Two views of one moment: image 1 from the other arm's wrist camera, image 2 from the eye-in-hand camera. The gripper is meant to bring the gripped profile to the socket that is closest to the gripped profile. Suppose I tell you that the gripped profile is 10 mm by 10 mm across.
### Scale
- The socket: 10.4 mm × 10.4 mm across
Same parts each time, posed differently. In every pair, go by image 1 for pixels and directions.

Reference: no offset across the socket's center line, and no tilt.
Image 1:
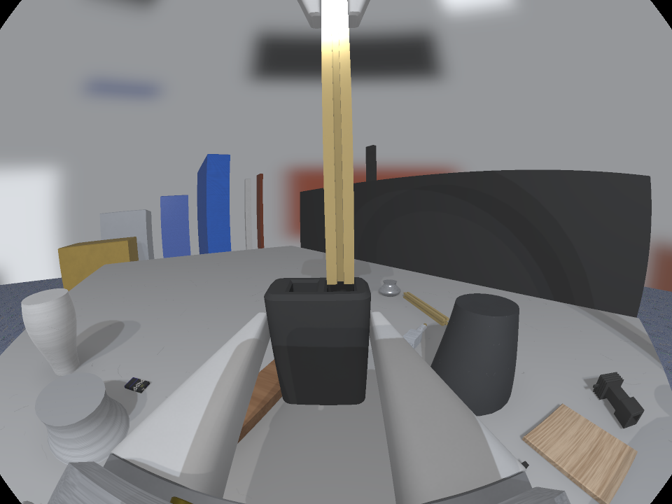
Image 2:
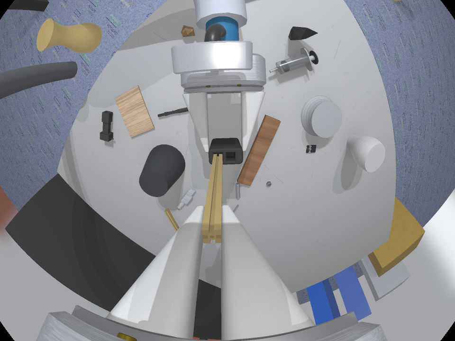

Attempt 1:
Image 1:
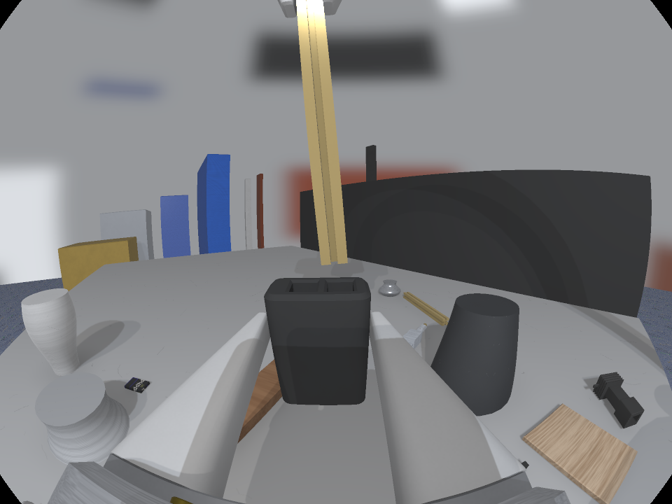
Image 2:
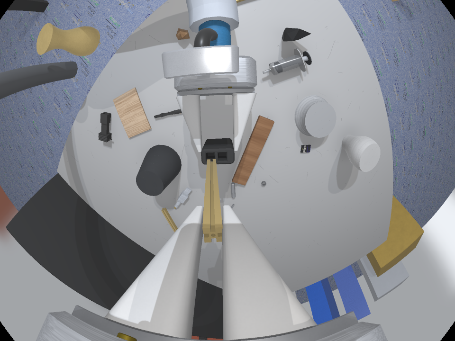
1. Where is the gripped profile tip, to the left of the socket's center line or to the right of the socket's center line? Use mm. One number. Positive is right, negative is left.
-2
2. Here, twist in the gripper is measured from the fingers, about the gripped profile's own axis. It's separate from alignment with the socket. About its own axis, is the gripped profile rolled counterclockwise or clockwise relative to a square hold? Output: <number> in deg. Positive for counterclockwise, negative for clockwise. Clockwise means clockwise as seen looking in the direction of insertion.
0.1
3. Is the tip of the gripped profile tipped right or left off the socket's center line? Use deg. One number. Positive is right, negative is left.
4.0
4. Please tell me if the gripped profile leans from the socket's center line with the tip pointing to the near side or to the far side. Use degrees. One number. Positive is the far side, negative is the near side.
3.4
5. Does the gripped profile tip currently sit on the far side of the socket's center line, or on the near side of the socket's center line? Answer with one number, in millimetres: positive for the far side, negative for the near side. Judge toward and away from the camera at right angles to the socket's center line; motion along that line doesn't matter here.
4
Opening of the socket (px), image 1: (340, 284)
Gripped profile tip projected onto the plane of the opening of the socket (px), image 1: (335, 280)

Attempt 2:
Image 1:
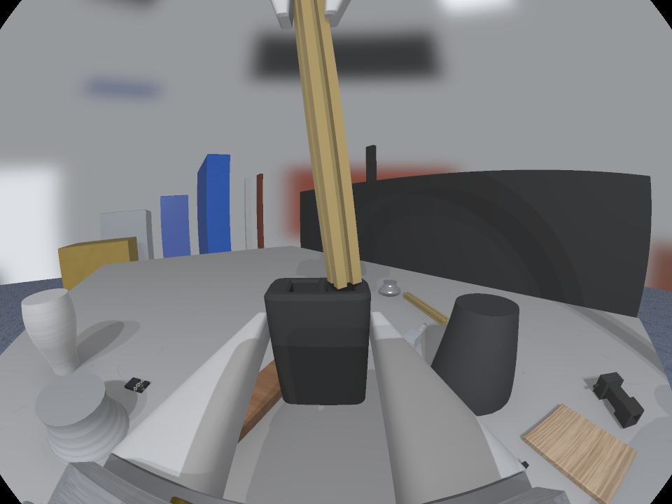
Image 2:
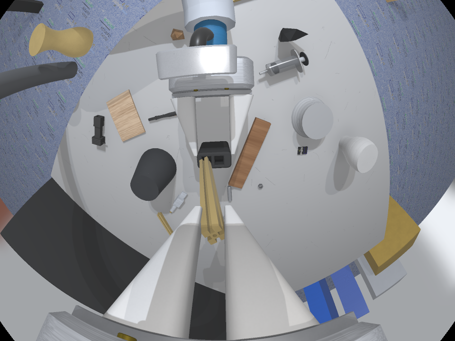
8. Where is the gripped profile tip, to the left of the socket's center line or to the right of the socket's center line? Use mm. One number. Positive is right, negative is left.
2
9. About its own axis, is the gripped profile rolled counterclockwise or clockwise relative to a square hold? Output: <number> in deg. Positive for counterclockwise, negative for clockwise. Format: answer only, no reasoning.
24.7
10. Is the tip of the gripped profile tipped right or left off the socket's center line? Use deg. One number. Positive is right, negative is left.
5.8
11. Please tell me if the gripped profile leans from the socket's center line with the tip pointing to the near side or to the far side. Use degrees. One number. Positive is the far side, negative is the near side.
1.7
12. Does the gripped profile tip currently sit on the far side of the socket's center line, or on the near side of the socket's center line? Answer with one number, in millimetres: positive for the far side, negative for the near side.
0
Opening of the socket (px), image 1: (340, 284)
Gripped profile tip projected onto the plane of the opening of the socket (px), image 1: (344, 284)

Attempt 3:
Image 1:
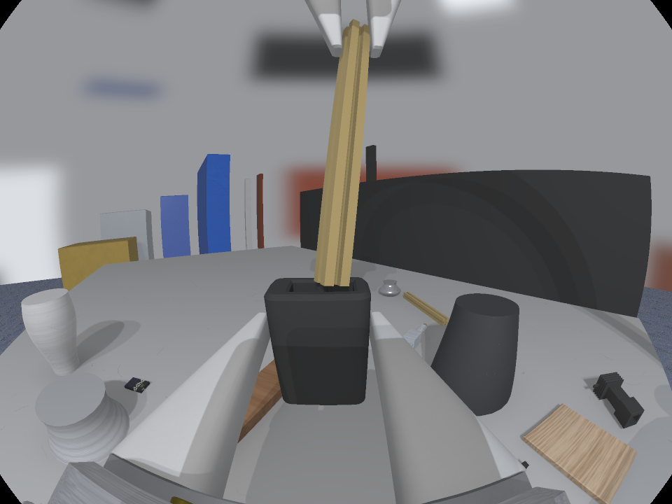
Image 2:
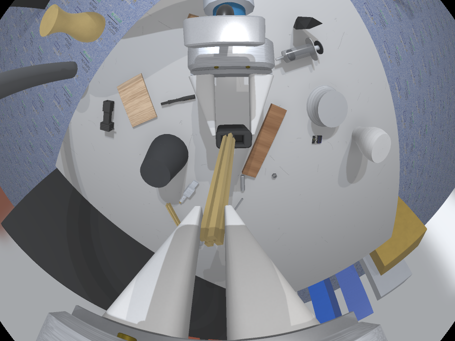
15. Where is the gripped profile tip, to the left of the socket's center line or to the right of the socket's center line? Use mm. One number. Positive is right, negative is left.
-4
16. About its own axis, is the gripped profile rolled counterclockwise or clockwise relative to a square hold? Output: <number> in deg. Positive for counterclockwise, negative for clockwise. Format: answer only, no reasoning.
26.6
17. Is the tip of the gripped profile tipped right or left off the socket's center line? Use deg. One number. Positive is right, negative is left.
-7.0
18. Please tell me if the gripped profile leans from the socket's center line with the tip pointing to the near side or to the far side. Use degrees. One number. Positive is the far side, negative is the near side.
-13.5
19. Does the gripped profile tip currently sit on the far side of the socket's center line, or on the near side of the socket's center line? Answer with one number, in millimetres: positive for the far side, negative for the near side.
-3
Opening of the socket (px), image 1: (340, 284)
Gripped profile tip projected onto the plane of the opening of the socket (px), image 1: (331, 288)
